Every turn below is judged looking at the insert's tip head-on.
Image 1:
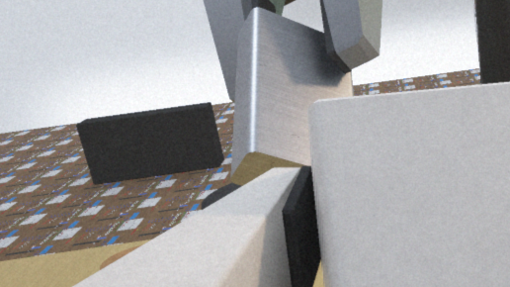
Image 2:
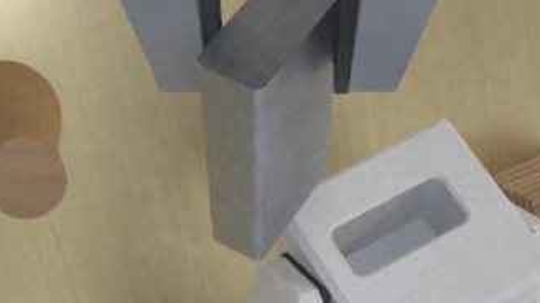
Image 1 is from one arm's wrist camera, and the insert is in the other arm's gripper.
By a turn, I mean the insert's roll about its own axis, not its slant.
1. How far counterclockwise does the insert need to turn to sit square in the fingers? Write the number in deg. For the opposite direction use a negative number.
-31
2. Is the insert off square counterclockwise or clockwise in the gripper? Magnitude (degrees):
counterclockwise, 31°
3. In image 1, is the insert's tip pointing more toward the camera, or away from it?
toward
